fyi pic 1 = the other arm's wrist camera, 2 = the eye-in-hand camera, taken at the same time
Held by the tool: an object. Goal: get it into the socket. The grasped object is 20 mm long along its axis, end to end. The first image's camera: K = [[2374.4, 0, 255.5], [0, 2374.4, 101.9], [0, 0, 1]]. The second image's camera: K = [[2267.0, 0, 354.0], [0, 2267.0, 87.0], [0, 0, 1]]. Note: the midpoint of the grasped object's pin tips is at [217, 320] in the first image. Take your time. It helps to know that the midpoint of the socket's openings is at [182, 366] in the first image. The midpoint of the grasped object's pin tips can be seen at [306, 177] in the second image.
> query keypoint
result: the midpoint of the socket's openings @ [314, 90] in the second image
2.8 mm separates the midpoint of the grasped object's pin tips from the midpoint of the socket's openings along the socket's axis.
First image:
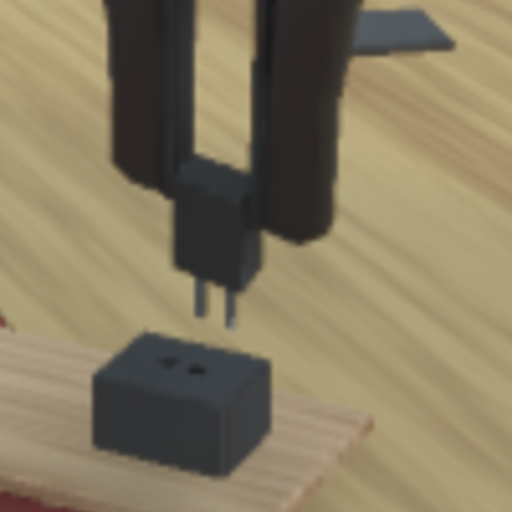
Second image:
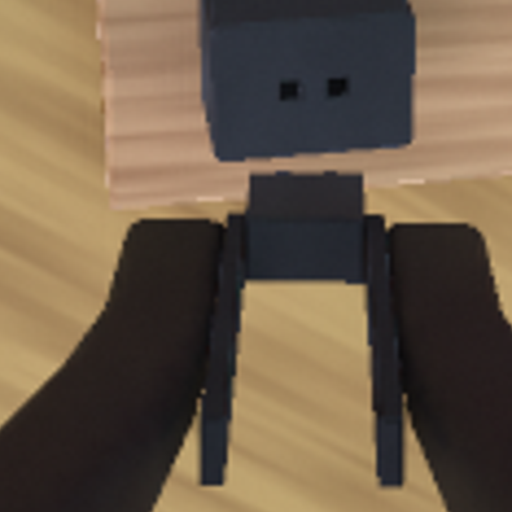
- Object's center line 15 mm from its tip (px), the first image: [217, 215]
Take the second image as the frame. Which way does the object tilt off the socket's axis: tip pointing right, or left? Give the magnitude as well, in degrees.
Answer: 4° right
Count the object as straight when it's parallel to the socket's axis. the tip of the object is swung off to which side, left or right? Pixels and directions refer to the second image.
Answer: right
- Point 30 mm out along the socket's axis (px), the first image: [184, 90]
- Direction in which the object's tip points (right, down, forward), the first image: [-0.01, 0.76, 0.65]
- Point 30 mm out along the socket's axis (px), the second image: [385, 323]
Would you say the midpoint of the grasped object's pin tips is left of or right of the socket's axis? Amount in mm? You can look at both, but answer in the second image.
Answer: 2.4 mm left
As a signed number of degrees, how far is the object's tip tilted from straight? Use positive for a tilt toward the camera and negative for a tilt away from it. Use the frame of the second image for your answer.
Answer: -20°
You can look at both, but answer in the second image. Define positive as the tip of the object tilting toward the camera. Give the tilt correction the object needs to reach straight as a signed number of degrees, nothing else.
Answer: 20
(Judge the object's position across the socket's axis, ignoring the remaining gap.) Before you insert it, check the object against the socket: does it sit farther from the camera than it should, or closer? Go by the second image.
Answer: Farther
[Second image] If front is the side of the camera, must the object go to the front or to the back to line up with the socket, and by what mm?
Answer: To the front, 5.5 mm.
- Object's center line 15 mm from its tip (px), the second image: [305, 229]
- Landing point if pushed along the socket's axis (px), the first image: [216, 345]
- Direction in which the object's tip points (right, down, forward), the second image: [-0.02, -0.20, 0.98]
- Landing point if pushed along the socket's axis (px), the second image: [301, 158]
